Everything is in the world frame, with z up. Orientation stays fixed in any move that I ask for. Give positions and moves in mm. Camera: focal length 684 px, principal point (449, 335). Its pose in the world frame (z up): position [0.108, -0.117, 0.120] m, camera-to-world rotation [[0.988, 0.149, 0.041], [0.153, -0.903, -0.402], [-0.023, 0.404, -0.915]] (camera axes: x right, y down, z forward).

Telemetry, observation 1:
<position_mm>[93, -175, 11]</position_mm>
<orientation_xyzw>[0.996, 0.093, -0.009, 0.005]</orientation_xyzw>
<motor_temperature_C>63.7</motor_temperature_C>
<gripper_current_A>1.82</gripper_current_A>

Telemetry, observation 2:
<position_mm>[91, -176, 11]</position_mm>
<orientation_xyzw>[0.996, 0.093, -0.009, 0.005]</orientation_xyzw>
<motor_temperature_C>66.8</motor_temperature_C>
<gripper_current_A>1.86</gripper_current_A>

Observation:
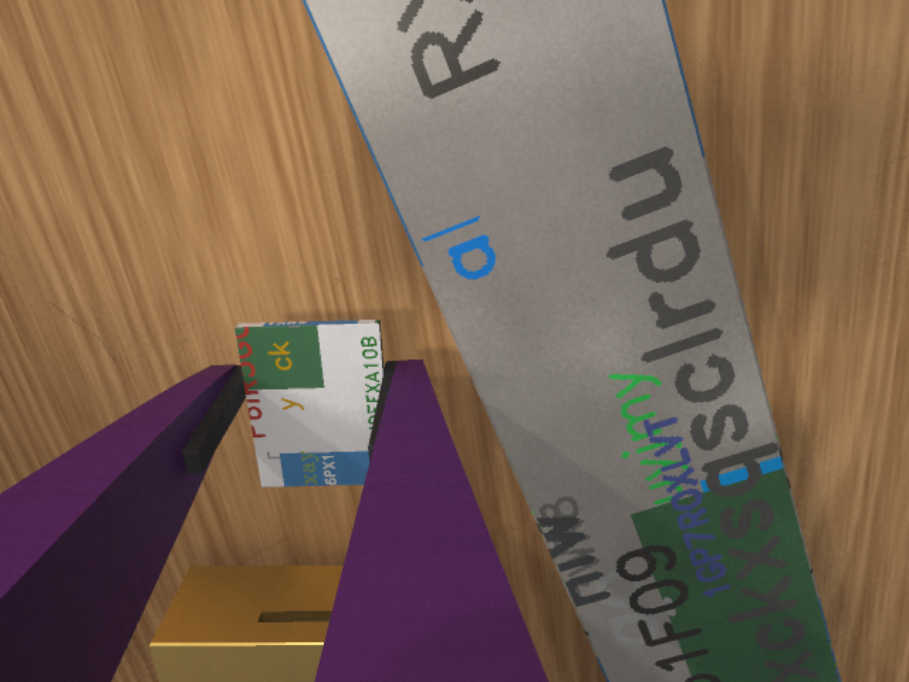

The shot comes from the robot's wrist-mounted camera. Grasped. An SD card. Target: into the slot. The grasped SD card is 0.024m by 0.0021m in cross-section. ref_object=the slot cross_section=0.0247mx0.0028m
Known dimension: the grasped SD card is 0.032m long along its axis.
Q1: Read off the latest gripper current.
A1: 1.86 A
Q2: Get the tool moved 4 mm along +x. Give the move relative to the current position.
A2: [4, 0, 0]
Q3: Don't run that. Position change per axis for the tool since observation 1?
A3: [-2, -1, 0]
